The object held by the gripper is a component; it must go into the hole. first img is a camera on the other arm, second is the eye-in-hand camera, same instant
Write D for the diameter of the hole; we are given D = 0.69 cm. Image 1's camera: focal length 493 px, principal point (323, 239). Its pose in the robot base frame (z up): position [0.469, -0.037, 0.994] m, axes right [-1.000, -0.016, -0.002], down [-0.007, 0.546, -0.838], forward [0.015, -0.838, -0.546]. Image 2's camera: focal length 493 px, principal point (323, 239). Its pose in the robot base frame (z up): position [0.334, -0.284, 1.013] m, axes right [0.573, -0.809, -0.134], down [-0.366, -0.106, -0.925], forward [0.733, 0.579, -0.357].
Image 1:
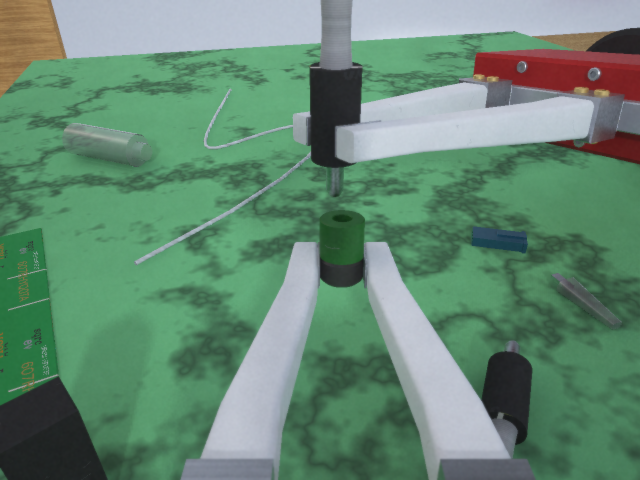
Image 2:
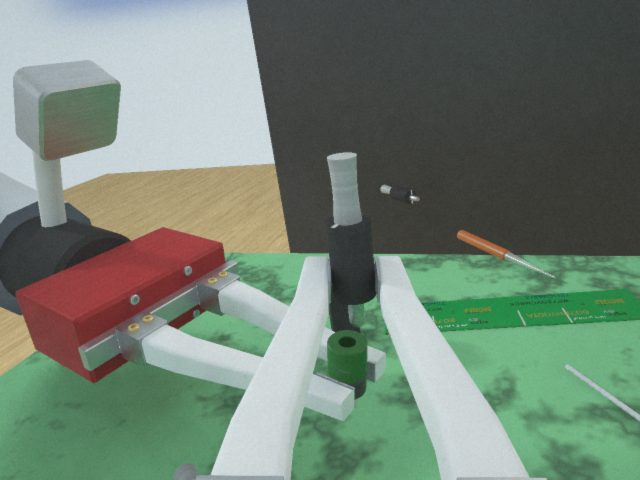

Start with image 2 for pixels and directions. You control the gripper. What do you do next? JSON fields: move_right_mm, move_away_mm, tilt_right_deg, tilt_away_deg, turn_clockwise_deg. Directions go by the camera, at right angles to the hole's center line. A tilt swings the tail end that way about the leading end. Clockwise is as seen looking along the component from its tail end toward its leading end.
{"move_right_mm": -4.0, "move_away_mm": -0.7, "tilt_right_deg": 6, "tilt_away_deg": -3, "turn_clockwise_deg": 0}
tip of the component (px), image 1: (334, 194)
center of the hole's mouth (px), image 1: (342, 218)
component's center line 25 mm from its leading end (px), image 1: (335, 123)
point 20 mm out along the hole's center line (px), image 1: (343, 162)
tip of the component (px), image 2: (357, 324)
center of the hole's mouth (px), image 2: (347, 341)
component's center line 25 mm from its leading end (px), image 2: (352, 266)
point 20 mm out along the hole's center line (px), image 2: (347, 298)
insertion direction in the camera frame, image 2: [0.01, 0.90, 0.44]
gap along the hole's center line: 8 mm
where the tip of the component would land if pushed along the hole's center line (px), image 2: (357, 340)
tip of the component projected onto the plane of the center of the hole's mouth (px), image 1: (334, 214)
